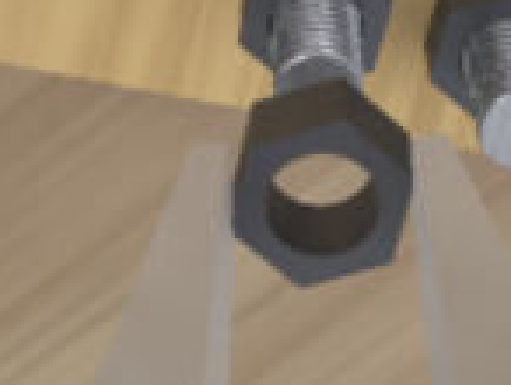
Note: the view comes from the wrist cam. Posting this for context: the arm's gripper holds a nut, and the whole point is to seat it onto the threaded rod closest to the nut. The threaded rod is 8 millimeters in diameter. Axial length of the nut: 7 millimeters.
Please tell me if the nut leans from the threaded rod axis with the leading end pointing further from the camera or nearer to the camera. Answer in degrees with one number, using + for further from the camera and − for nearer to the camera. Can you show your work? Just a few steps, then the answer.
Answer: If it were straight, the nut would be seen about 36° from end-on
It's seen about 32° from end-on
Its rear end leans 36 - 32 = 4° nearer to the camera, so its leading end points further from the camera
Answer: 4

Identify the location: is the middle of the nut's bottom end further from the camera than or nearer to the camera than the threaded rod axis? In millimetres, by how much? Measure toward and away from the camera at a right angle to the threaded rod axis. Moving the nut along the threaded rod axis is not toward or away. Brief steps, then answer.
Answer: Leading end at (320, 155), threaded rod at (318, 93)
Gap along the axis ≈ 7.9 mm
Pushed straight on, it lands at (318, 97)
Its miss has a component of 3.8 px further from the camera
Scale that way ≈ 10.19 px/mm
Offset = 3.8 / 10.19 = 0.4 mm
Answer: 0.4 mm further
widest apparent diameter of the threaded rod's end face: 90 px
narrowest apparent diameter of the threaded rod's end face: 78 px
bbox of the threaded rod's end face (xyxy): [272, 54, 363, 132]
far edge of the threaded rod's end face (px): (319, 132)
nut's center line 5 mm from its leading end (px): (321, 192)
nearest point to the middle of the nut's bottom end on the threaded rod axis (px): (320, 151)
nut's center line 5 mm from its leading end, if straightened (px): (321, 196)
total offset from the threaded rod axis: 0.4 mm
